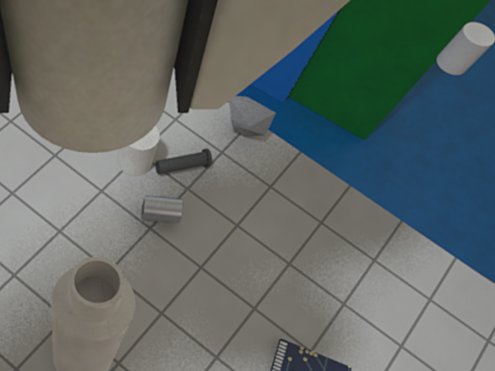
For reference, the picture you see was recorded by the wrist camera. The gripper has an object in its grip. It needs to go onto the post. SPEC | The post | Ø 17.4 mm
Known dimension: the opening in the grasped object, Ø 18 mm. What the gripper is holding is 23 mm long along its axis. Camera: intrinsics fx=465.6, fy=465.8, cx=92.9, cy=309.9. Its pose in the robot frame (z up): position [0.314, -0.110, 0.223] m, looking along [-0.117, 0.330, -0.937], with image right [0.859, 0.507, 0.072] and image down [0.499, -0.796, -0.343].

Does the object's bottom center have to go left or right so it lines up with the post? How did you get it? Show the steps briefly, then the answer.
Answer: Bottom at (92, 92), post at (97, 281)
Gap along the axis ≈ 81.7 mm
Pushed straight on, it lands at (73, 303)
Its miss has a component of 20.4 px left
Scale that way ≈ 3.28 px/mm
Offset = 20.4 / 3.28 = 6.2 mm
Answer: Right
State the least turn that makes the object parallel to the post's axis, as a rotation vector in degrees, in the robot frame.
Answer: [-3, 2, 0]
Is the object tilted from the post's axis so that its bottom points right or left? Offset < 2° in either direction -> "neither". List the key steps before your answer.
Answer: Bottom at (92, 92)
10 mm back along its center line: (93, 26)
If it were straight, that would be at (98, 25)
The difference has a component of 4.8 px left
At about 8.53 px/mm, that's 4.8 / 8.53 = 0.6 mm
Its back end leans asin(0.6 / 10) = 3° that way, so its bottom points right
Answer: Right
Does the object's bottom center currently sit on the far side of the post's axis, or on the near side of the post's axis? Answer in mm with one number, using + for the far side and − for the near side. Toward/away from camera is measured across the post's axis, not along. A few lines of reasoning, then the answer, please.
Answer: Bottom at (92, 92), post at (97, 281)
Gap along the axis ≈ 81.7 mm
Pushed straight on, it lands at (73, 303)
Its miss has a component of 25.5 px to the near side
Scale that way ≈ 3.03 px/mm
Offset = 25.5 / 3.03 = 8.4 mm
Answer: -8.4
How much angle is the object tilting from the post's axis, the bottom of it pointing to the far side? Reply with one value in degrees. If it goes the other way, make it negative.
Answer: 1
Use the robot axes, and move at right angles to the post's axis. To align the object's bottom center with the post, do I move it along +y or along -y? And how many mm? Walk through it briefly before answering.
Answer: Move right ≈ 6.2 mm, along [0.92, 0.39, 0.00]
Move to the far side ≈ 8.4 mm, along [-0.39, 0.92, 0.00]
y: 6.2 × 0.39 + 8.4 × 0.92 = 10.1 mm
Answer: +y, 10.1 mm
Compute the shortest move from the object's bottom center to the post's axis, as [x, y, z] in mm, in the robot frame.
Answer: [2.4, 10.2, 0.0]
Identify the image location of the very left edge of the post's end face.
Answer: (69, 277)
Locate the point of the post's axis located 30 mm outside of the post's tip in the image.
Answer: (106, 233)
